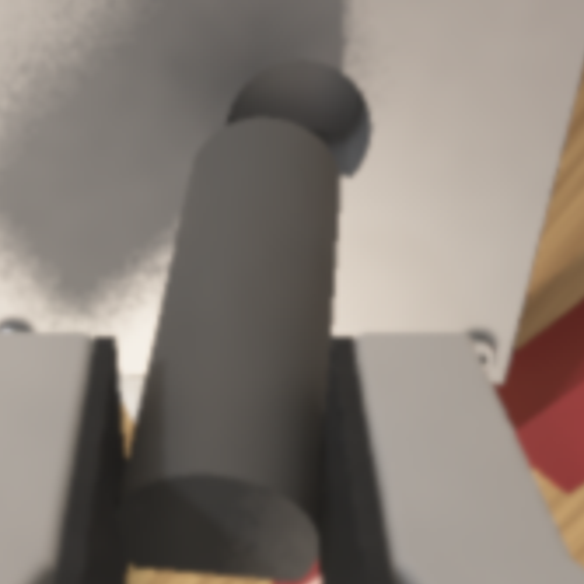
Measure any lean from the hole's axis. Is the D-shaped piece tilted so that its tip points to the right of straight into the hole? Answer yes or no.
yes
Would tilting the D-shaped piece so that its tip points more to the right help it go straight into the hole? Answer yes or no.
no
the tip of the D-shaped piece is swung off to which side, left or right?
right
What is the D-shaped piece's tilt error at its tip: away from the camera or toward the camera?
The tip is off by 8° toward the camera.
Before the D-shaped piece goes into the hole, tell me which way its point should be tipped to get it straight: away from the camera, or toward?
Away
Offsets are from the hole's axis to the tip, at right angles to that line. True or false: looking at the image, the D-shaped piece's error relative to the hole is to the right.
False
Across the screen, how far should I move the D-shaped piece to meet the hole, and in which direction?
4.4 mm to the right
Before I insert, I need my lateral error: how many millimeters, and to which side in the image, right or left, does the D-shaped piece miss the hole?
4.4 mm, left
